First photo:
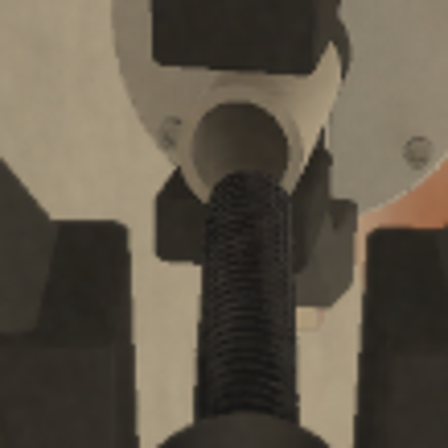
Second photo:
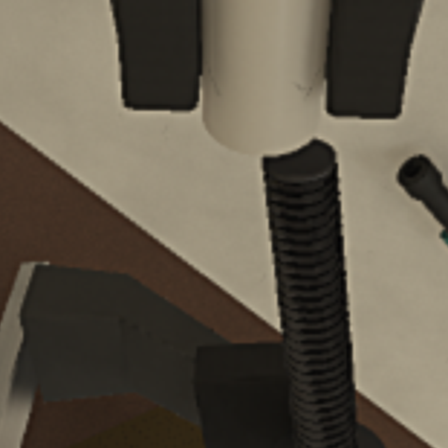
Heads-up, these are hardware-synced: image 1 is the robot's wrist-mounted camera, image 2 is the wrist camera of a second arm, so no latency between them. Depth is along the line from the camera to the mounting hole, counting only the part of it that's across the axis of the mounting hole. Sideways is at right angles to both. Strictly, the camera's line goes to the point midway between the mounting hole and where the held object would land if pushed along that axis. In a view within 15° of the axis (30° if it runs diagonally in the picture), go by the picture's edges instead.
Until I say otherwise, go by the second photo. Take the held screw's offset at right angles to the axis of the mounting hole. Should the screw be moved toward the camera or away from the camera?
away from the camera
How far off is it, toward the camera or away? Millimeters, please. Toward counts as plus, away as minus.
+2 mm
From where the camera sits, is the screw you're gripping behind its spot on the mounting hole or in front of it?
In front
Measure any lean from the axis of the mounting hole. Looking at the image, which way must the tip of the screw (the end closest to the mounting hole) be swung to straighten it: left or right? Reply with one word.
right
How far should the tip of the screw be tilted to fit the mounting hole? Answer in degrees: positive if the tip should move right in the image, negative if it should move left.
+8°
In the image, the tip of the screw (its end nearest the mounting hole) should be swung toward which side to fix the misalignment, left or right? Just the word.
right
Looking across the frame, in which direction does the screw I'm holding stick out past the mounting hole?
To the right.
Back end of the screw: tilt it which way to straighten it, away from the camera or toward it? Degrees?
Away from the camera, 9°
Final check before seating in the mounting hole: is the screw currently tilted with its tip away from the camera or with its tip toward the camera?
It is tilted with its tip 9° away from the camera.
